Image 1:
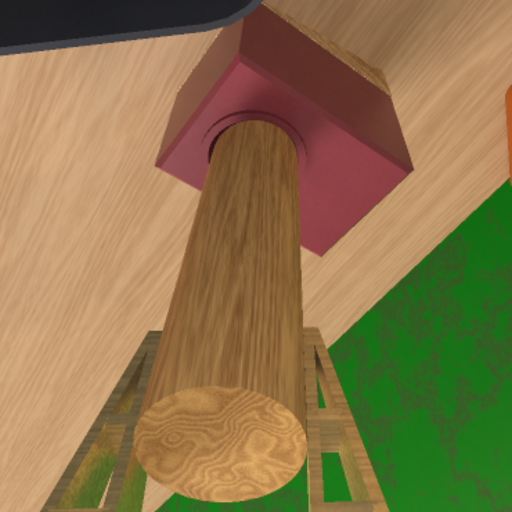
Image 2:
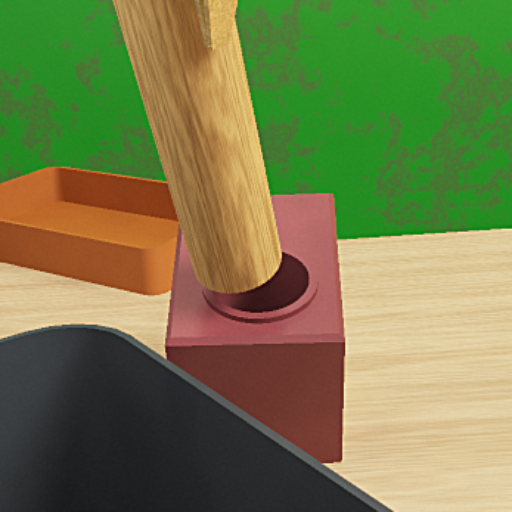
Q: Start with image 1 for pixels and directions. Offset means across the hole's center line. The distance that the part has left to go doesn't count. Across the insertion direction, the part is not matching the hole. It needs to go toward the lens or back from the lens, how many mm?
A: Back from the lens, 7 mm.
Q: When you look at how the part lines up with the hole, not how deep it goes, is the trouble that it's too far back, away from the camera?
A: No
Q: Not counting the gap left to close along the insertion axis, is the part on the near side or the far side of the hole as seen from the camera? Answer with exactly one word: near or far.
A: near
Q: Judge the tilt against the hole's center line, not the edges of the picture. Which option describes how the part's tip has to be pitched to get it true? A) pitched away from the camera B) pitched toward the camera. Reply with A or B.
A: B
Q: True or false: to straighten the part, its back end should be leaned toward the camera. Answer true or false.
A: false
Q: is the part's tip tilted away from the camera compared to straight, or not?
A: yes
